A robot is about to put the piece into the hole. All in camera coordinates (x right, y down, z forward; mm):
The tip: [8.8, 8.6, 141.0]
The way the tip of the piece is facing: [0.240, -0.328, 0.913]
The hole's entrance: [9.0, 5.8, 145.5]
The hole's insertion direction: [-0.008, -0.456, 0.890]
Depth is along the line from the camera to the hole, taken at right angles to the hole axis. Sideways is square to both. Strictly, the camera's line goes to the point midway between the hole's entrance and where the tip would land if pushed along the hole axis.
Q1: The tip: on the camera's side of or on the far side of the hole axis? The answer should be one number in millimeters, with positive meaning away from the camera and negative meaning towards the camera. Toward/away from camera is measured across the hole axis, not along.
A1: 0.4
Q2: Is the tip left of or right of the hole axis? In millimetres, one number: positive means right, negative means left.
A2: -0.3
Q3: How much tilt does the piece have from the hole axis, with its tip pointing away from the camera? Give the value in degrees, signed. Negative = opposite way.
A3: 9
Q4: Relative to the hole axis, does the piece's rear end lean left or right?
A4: Left
